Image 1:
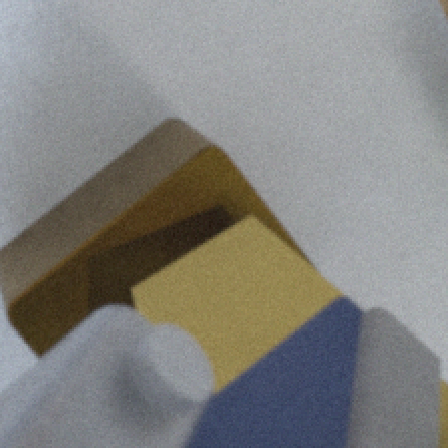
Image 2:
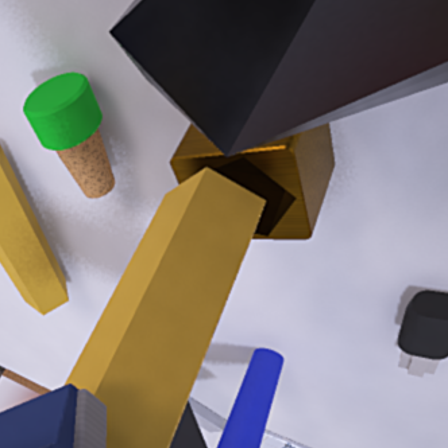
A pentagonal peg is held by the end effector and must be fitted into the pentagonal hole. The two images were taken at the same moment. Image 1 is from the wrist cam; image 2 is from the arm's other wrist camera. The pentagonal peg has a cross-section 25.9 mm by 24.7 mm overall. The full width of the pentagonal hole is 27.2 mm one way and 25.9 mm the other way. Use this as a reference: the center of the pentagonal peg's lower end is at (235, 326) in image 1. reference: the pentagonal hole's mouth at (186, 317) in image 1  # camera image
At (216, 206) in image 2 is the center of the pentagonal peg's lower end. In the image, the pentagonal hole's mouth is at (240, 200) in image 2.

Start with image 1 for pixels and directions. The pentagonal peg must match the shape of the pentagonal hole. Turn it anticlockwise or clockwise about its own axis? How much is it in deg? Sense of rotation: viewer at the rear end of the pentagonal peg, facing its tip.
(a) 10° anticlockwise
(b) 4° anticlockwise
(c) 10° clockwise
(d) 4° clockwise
c
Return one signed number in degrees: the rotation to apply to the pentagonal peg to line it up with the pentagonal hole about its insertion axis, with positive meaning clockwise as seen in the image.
10
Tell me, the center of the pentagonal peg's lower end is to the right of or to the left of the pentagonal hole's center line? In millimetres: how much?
right, 5 mm
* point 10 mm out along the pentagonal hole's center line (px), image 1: (202, 339)
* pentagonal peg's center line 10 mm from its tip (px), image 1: (253, 349)
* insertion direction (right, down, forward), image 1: [-0.35, -0.04, 0.94]
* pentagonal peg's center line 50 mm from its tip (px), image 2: (140, 372)
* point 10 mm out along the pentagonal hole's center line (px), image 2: (228, 228)
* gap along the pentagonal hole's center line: 5 mm
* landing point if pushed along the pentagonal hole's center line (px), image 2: (223, 192)
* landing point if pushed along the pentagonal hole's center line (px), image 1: (226, 315)
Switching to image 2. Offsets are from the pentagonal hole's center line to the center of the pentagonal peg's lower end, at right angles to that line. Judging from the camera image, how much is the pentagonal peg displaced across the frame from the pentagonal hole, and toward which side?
5 mm toward the left
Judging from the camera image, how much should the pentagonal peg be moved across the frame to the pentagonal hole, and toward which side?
5 mm toward the right
